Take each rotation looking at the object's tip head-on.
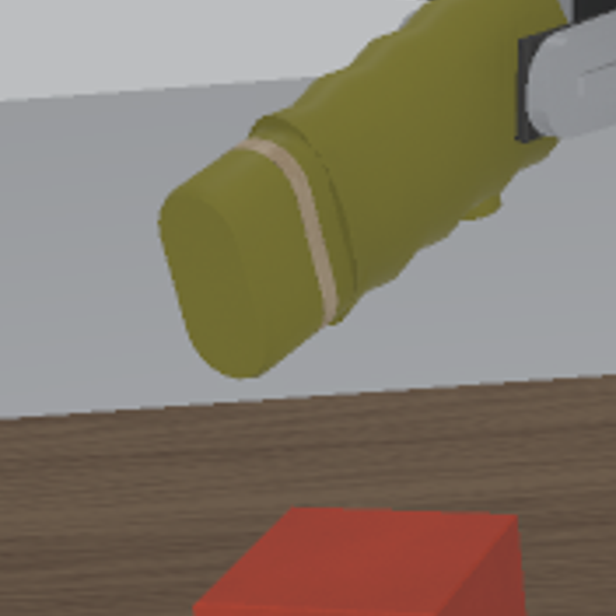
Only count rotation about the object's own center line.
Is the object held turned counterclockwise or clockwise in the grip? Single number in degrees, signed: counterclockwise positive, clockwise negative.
7
